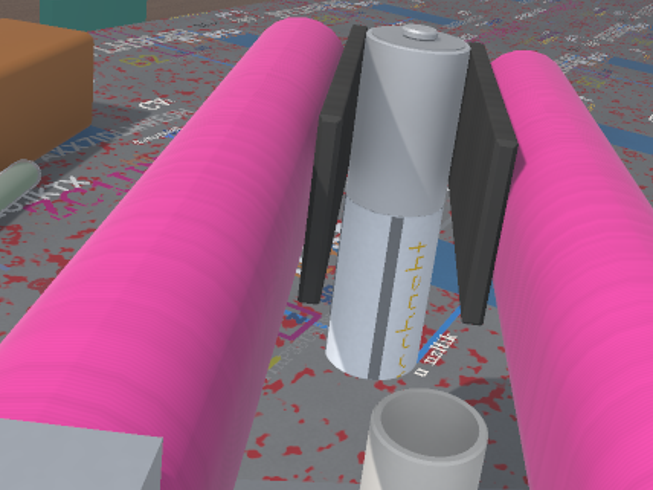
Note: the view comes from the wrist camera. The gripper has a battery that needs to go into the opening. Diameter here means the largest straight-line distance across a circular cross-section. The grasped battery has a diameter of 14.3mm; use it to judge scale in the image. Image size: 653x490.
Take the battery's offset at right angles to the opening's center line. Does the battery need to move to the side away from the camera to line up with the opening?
No
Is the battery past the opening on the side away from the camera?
Yes
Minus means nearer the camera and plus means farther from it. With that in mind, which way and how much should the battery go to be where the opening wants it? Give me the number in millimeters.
-6 mm
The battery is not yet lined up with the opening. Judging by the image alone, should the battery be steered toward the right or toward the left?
Toward the right
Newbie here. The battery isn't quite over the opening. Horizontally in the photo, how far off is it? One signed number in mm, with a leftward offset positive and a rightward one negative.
+11 mm
